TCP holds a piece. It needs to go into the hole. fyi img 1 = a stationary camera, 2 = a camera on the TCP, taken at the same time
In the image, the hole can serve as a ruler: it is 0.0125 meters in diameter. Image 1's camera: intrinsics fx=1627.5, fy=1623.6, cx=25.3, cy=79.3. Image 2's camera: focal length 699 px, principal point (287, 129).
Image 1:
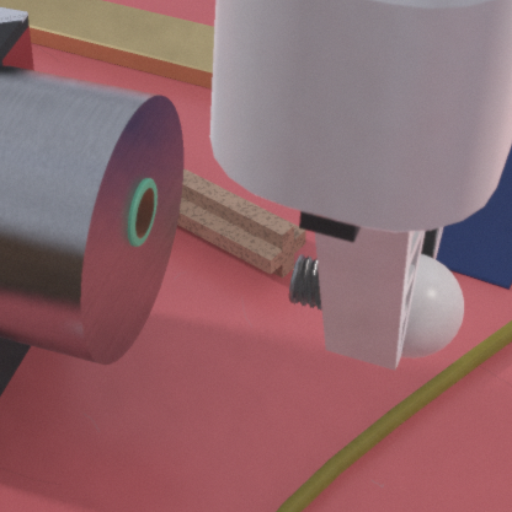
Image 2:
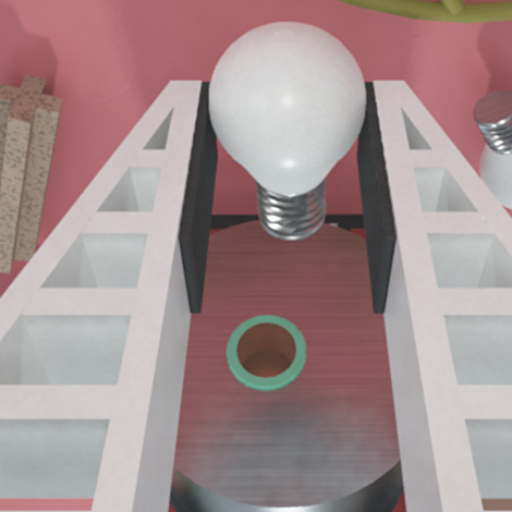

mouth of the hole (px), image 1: (145, 213)
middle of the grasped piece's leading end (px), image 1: (295, 278)
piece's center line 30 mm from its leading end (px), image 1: (426, 309)
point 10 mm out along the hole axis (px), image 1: (184, 221)
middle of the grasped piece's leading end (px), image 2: (292, 215)
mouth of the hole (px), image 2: (266, 349)
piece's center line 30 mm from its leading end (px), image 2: (286, 80)
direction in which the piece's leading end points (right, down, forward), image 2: [0.03, 0.74, 0.68]
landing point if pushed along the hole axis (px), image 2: (291, 328)
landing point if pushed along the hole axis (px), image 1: (138, 241)

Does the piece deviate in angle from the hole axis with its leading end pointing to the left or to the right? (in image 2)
right

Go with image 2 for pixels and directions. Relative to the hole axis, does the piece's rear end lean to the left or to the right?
left

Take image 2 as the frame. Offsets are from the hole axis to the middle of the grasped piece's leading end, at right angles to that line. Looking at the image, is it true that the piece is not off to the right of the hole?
No

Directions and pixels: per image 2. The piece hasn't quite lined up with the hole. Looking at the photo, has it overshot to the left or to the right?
It has overshot to the right.

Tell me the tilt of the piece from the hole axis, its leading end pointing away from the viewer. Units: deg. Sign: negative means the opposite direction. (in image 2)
-2

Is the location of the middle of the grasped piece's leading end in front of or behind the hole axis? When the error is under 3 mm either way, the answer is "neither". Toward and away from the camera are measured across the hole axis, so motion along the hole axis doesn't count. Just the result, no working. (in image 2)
behind

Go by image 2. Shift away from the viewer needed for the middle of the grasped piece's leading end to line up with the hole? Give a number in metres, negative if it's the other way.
-0.0047

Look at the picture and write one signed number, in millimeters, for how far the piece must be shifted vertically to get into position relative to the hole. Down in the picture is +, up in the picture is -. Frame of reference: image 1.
-7.0 mm

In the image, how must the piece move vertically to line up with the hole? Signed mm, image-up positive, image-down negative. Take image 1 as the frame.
+7.0 mm
